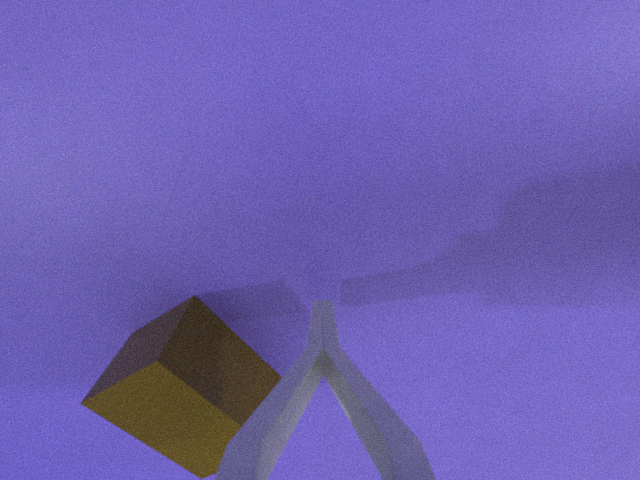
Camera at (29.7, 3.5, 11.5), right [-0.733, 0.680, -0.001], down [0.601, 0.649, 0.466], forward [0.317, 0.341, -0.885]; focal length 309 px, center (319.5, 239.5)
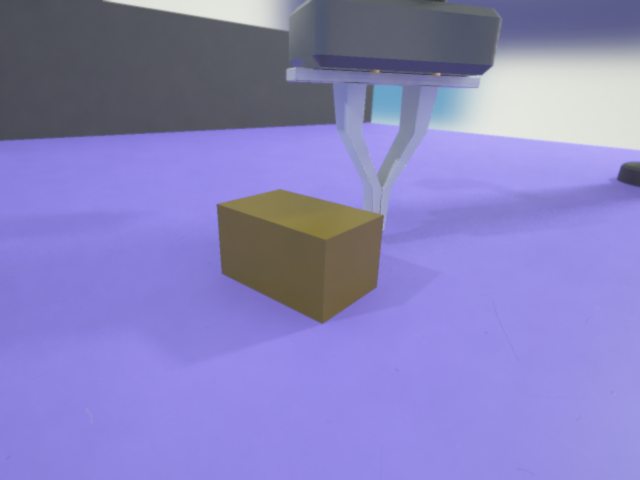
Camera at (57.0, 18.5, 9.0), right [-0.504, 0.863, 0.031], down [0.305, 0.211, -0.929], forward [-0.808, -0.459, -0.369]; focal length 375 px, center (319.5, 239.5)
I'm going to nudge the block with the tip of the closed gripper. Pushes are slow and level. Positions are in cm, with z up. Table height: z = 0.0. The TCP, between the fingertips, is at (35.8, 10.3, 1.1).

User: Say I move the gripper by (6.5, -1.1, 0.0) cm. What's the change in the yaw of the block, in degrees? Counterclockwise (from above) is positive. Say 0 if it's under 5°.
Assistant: 0
